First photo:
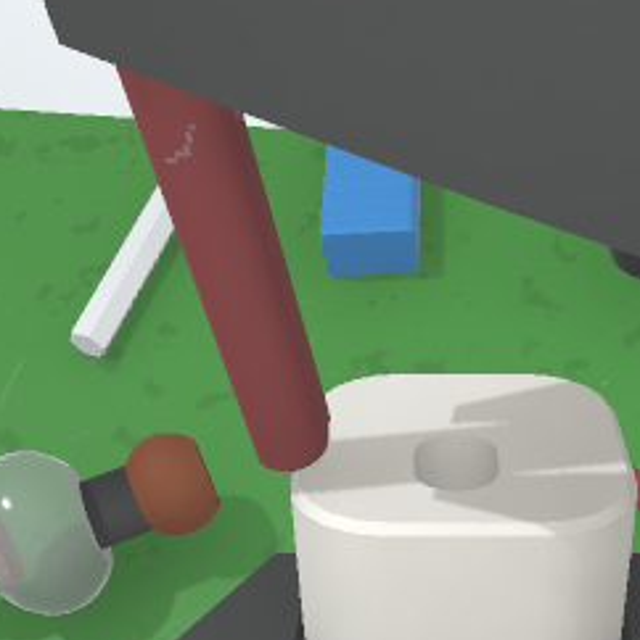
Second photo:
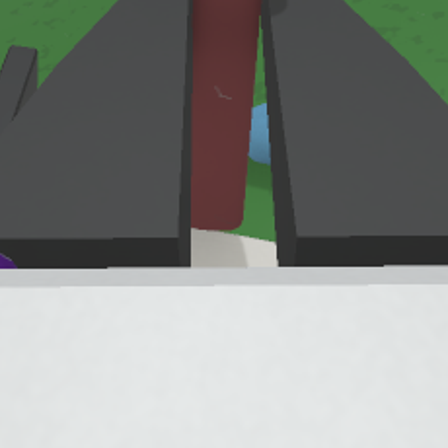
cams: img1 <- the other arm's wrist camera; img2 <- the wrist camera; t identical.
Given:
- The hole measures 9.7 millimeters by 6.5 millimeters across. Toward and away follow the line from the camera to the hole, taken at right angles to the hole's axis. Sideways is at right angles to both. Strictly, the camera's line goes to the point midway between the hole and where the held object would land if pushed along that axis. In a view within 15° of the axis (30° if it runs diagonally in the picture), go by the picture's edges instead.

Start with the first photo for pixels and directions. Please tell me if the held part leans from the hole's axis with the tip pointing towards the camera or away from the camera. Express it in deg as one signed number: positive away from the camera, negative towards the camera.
11

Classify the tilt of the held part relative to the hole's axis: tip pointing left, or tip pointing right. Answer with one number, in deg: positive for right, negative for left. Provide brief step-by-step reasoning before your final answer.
Tip at (295, 439)
20 mm back along its center line: (211, 180)
If it were straight, that would be at (269, 155)
The difference has a component of 54.1 px left
At about 16.18 px/mm, that's 54.1 / 16.18 = 3.3 mm
Its tail end leans asin(3.3 / 20) = 9° that way, so its tip points right
So: 9

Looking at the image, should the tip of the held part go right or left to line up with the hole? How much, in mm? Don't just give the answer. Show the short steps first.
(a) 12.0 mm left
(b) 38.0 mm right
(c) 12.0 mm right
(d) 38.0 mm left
Tip at (295, 439), hole at (456, 461)
Gap along the axis ≈ 2.6 mm
Pushed straight in, it lands at (298, 470)
Its miss has a component of 157.5 px left
Scale that way ≈ 13.09 px/mm
Offset = 157.5 / 13.09 = 12.0 mm
So: c

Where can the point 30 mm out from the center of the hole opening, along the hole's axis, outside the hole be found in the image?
(457, 20)

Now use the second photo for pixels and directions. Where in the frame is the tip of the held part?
(213, 219)

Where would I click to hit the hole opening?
(216, 307)

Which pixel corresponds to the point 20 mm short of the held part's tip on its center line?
(220, 105)

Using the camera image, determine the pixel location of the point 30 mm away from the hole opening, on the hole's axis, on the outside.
(282, 161)

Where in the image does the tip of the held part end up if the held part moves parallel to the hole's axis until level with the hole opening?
(209, 229)
